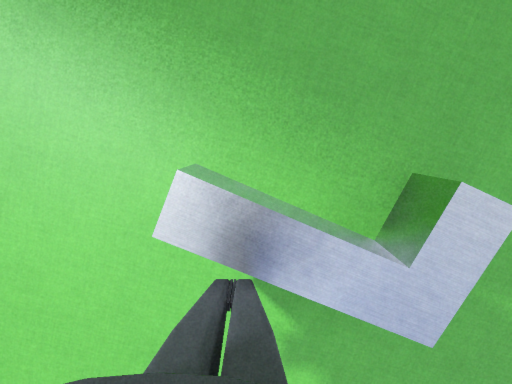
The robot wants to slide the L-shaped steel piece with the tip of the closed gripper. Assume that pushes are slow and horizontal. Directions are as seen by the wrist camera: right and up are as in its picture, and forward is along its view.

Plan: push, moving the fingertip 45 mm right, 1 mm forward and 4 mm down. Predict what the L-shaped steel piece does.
It slides along with almost no turn.

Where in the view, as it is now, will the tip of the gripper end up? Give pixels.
[328, 291]

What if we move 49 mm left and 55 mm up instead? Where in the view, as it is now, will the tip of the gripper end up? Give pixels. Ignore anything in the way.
[129, 167]

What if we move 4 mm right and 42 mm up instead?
[242, 194]
